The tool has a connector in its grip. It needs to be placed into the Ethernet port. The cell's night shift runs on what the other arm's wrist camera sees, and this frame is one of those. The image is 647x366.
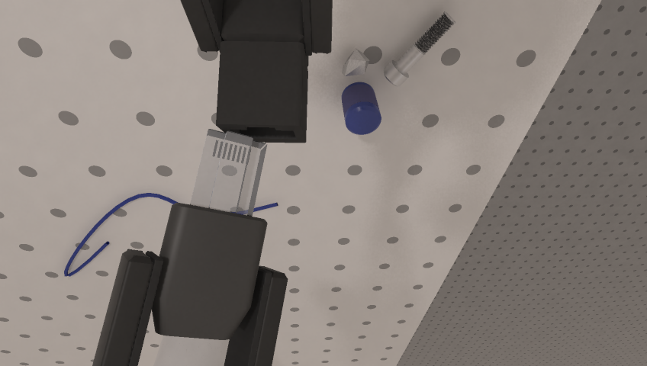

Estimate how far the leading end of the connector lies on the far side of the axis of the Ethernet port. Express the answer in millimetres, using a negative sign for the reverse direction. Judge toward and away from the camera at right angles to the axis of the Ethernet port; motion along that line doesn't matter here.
+2
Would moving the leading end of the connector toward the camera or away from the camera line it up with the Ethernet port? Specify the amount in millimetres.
2 mm toward
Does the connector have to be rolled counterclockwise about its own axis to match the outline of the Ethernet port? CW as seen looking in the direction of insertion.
yes
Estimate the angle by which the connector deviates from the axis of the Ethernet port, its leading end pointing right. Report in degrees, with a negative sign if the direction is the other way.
+9
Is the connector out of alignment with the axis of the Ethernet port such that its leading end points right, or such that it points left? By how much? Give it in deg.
9° right
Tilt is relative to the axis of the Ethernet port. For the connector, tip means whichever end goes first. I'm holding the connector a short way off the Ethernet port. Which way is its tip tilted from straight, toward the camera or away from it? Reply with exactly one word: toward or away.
away
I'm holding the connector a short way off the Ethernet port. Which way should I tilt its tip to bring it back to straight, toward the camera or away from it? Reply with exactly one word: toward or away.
toward
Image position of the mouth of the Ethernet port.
[264, 134]
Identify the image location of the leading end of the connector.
[236, 139]
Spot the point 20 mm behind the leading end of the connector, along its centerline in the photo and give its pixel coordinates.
[214, 237]
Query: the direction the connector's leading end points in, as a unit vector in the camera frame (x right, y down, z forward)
[0.17, -0.97, 0.18]
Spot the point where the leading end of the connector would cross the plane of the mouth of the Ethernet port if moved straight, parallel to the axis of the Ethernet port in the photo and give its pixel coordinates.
[236, 134]
